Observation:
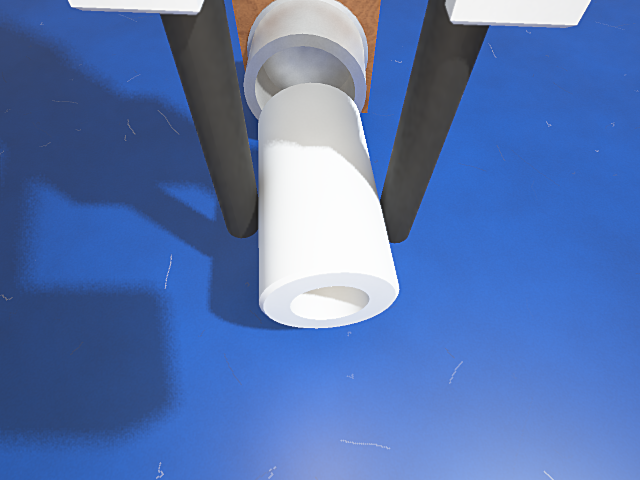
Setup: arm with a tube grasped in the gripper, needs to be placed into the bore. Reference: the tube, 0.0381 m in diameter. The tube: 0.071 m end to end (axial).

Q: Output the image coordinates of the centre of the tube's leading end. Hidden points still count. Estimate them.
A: (309, 128)

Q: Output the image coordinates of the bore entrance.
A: (305, 94)

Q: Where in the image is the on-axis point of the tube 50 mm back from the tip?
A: (322, 239)

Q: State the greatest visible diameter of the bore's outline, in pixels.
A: 100 px

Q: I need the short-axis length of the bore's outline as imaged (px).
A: 87 px

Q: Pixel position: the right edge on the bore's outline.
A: (354, 98)

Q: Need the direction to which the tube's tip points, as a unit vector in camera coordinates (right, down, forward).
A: [-0.09, -0.83, 0.55]

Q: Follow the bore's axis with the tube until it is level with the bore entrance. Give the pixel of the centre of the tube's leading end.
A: (312, 78)

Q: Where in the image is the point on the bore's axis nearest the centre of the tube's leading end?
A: (301, 144)

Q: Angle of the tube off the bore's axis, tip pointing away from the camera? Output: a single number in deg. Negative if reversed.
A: +0.6

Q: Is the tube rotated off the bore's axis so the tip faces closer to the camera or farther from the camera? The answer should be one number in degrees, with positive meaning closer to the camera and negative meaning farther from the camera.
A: -0.6

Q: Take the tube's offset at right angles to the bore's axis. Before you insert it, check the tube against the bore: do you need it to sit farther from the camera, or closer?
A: Farther

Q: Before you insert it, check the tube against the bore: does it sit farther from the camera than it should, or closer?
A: Closer

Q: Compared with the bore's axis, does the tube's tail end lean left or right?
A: right

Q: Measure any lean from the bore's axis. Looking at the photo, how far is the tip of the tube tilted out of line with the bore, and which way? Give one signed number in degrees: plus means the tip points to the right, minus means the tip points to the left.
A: -6.6°
